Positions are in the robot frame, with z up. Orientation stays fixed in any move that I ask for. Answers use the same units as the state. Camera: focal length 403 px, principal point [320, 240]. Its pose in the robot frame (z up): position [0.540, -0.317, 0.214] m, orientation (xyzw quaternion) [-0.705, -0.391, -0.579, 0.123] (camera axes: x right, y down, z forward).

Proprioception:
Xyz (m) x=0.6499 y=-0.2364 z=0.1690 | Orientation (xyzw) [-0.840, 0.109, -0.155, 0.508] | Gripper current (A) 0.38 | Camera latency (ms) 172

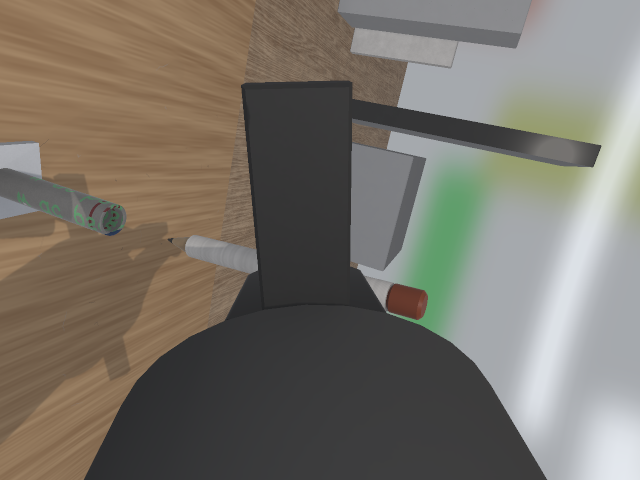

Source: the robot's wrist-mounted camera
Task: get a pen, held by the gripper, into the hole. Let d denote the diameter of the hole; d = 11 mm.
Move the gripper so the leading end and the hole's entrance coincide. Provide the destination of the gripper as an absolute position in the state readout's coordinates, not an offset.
x=0.6499 y=-0.2363 z=0.1389

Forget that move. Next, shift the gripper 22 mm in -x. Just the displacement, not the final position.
x=-0.0220 y=0.0000 z=0.0000
